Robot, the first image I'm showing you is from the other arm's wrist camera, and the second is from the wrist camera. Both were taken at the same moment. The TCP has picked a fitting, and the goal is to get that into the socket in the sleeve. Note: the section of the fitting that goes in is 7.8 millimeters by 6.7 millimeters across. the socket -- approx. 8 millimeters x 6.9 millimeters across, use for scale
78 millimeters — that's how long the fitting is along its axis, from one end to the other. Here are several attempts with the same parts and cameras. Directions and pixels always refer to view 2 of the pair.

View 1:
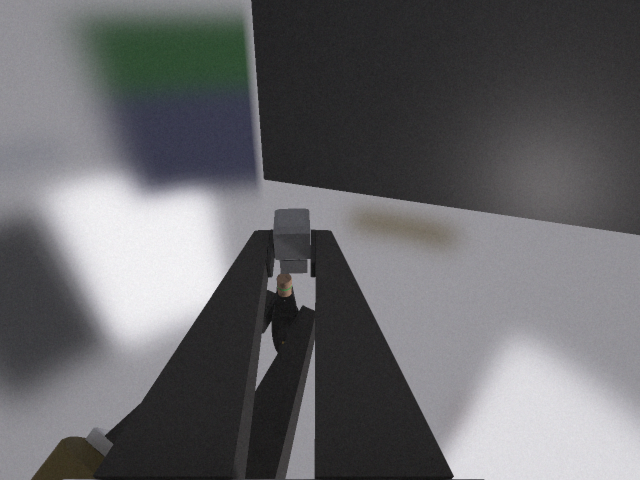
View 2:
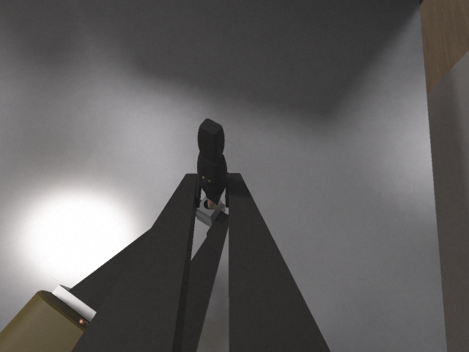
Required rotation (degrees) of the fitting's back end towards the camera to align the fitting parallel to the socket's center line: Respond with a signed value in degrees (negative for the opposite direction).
0.8
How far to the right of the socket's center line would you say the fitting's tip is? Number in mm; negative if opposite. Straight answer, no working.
2.5
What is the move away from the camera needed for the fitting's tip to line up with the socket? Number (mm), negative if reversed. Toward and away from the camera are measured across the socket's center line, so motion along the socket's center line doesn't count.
4.2
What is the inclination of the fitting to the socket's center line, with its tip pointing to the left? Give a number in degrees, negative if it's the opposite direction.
3.1
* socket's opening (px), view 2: (209, 204)
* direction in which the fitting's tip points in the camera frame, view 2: [-0.05, 0.49, 0.87]

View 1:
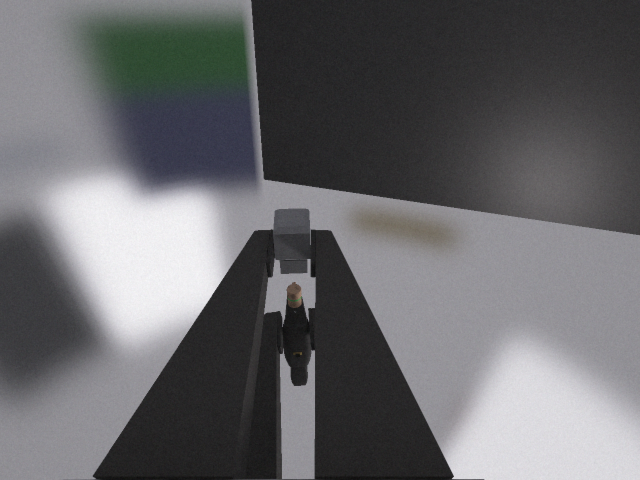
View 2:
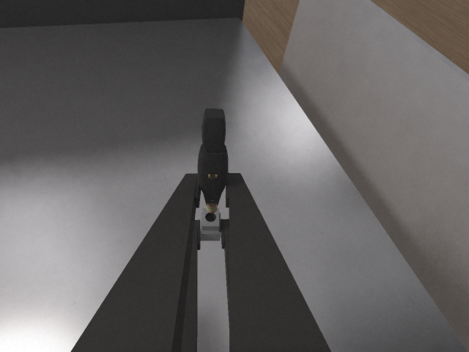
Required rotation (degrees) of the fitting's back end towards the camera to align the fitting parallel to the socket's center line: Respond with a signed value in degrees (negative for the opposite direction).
0.0
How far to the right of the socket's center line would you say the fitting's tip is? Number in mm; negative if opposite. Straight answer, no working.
0.7
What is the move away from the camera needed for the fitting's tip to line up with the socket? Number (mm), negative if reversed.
1.5
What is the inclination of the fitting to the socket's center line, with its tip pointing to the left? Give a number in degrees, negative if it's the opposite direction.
0.0
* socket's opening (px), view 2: (210, 217)
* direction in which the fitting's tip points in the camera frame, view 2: [-0.07, 0.58, 0.81]

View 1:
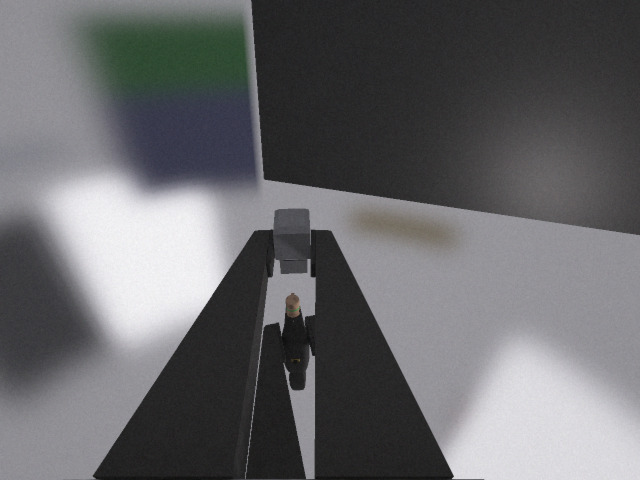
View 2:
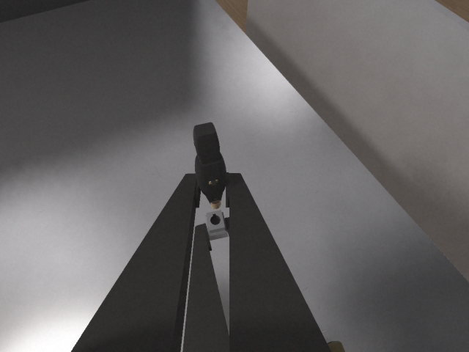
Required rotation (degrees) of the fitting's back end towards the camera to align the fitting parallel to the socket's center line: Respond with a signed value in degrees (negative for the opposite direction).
0.0
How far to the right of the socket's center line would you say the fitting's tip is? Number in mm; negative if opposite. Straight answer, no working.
1.9
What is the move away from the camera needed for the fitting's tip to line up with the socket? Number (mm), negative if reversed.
-1.9
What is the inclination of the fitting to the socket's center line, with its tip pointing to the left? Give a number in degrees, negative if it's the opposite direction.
0.0
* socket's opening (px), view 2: (215, 220)
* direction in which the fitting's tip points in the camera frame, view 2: [0.00, 0.46, 0.89]

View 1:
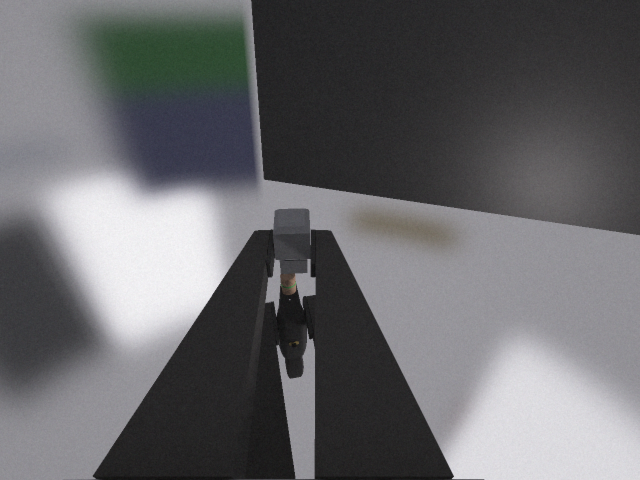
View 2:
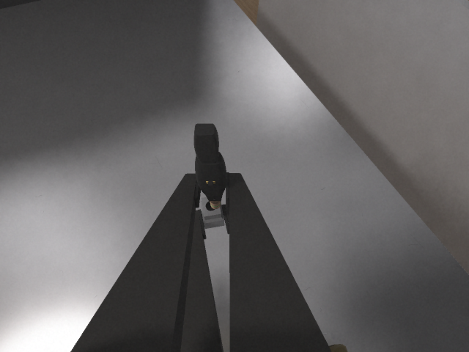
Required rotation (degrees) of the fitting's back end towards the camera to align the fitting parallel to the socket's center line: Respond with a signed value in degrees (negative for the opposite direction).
0.0
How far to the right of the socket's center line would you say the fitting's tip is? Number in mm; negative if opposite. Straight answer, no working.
3.1
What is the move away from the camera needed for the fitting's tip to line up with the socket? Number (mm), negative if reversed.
1.7
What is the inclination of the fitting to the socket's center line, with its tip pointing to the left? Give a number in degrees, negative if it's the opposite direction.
0.0
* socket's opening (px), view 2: (211, 205)
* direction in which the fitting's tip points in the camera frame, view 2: [0.00, 0.46, 0.89]

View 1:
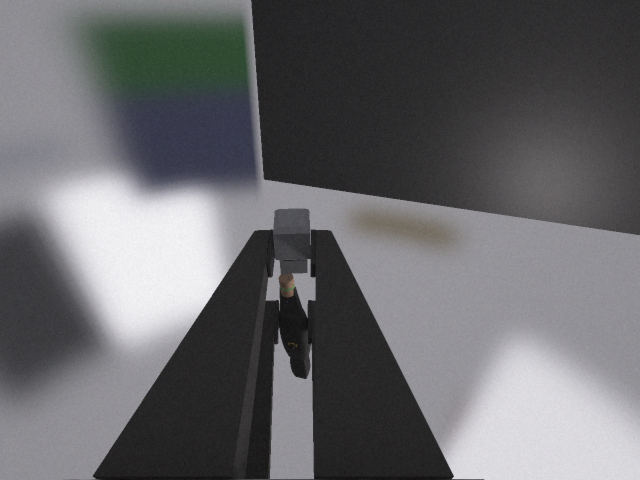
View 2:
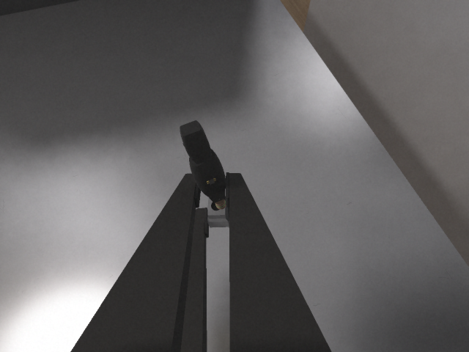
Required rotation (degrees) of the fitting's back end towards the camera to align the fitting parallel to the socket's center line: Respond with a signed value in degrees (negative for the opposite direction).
1.4
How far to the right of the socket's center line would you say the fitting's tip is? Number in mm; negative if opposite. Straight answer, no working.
3.2
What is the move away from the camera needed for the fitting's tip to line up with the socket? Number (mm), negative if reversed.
3.0
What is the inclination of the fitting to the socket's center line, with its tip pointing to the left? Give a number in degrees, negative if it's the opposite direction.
-3.3
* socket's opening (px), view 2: (216, 205)
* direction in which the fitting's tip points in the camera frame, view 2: [0.12, 0.47, 0.87]

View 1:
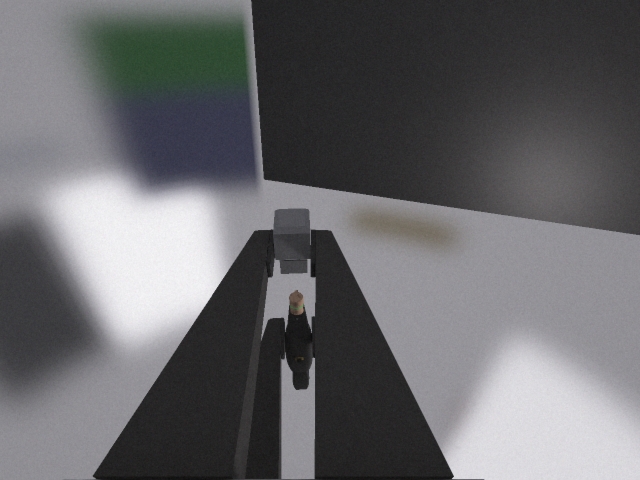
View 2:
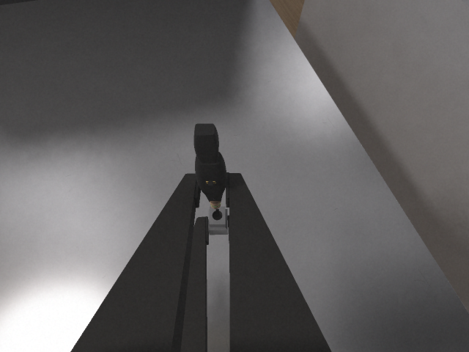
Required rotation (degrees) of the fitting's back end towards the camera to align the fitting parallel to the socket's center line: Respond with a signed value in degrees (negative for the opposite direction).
0.0
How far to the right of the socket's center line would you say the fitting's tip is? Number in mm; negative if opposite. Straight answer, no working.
0.0
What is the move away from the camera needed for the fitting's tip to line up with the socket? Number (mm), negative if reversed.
0.0
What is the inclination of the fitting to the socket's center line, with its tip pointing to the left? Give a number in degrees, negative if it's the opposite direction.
0.0
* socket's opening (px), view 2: (217, 215)
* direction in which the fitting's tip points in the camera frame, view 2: [0.00, 0.46, 0.89]
